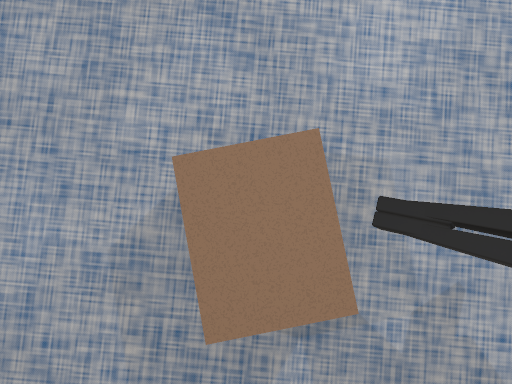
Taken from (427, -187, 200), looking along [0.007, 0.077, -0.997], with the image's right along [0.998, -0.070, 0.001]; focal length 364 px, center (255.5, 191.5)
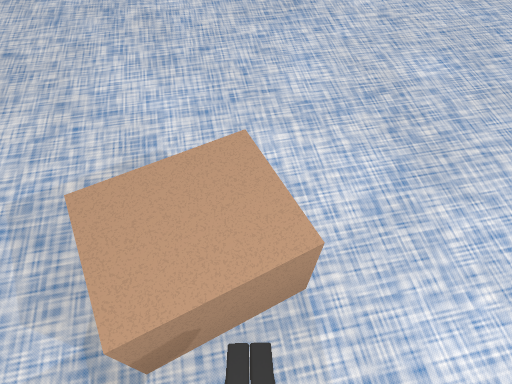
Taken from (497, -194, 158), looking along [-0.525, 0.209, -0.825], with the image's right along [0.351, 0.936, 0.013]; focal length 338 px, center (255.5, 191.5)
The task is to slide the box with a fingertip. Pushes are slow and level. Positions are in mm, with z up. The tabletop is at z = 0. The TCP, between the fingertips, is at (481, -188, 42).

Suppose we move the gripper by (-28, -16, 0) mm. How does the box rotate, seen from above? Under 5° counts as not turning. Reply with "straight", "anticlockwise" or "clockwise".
clockwise
